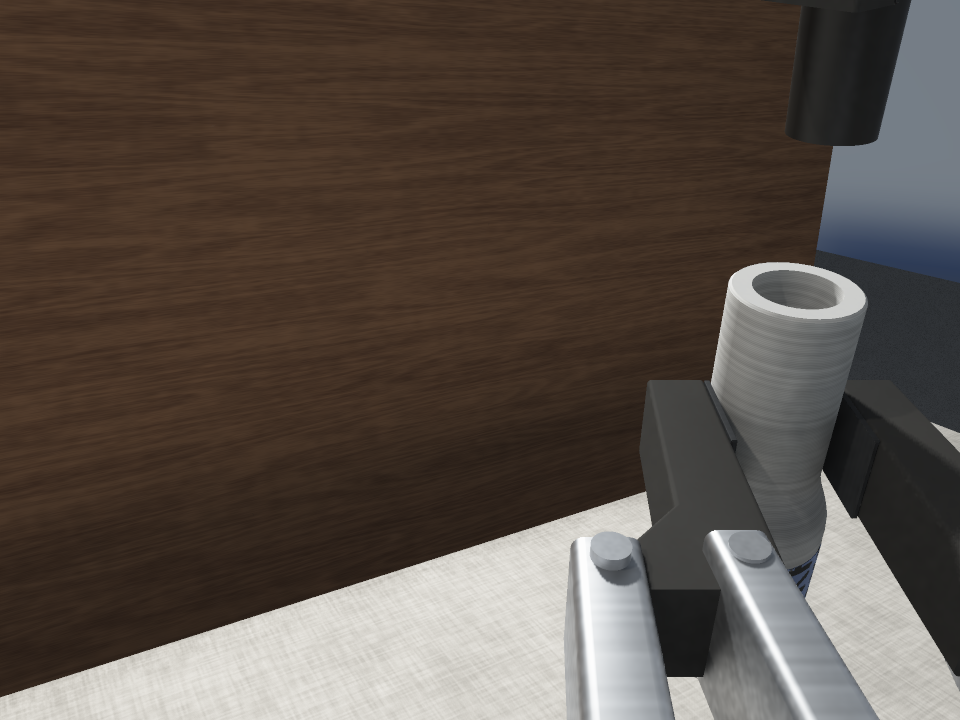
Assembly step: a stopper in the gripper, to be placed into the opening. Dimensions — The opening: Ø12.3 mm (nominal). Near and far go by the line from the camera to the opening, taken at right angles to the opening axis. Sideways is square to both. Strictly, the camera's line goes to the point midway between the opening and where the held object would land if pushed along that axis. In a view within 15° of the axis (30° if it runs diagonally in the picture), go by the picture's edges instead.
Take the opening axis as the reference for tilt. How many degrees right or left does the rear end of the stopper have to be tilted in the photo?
2° right.
